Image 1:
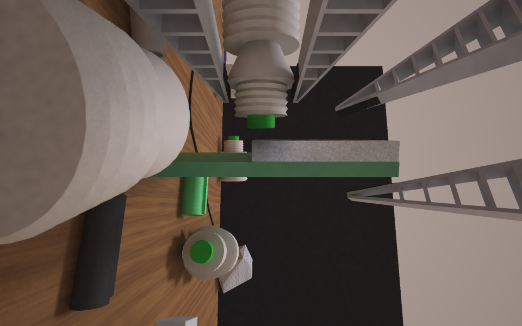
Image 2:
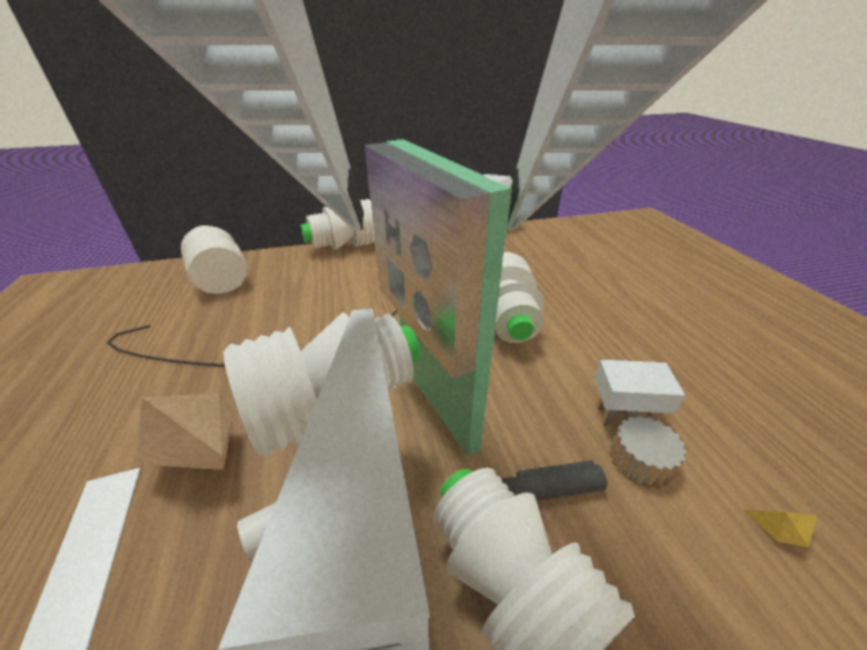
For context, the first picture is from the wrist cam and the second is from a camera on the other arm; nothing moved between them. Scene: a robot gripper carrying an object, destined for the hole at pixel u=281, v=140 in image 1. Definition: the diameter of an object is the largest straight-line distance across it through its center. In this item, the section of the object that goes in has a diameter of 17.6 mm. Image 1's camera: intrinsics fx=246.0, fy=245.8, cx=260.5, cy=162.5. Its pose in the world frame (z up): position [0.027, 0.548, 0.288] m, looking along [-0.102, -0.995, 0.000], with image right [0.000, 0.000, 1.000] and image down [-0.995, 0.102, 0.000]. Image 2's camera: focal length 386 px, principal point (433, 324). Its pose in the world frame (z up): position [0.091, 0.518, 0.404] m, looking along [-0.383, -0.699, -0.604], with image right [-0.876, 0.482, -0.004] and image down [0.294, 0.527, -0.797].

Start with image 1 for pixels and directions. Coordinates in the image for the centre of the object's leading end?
(260, 128)

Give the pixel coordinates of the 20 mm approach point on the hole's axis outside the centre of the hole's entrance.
(282, 109)

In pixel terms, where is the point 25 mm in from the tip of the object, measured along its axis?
(260, 87)

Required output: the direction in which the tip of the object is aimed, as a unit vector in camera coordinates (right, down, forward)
[0.00, 0.99, 0.10]

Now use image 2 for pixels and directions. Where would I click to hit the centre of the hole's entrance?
(422, 310)

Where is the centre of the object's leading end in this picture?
(412, 343)

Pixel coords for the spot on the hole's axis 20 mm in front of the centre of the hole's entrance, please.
(381, 323)

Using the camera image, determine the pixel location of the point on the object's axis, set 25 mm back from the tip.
(361, 360)

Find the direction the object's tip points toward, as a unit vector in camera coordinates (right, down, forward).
[0.88, -0.29, 0.38]

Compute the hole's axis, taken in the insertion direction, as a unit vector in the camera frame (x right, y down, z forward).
[0.88, -0.29, 0.38]

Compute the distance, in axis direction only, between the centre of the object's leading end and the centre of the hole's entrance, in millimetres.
7.6

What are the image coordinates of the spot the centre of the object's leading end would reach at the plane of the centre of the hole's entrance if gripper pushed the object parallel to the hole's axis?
(426, 338)

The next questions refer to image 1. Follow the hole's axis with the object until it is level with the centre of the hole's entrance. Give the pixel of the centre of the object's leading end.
(260, 140)

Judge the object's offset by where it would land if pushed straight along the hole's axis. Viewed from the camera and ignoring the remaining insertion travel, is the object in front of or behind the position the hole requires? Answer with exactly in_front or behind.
in_front

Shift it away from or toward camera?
Away

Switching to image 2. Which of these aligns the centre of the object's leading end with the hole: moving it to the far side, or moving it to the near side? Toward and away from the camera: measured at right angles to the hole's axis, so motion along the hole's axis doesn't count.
near side

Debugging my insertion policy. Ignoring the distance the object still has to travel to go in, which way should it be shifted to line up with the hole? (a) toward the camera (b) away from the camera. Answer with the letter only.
a
